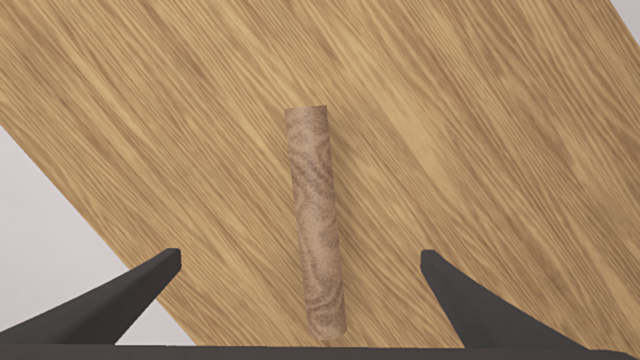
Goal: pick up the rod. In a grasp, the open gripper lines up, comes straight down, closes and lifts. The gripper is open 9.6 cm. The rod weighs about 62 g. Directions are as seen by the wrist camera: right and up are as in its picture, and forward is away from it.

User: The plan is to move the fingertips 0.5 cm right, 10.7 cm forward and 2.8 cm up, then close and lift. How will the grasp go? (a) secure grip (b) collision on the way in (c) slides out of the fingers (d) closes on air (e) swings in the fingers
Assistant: c

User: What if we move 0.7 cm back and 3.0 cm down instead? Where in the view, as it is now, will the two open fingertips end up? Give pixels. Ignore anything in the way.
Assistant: (174, 339) and (425, 341)

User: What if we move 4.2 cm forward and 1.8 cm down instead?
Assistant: (209, 277) and (399, 278)
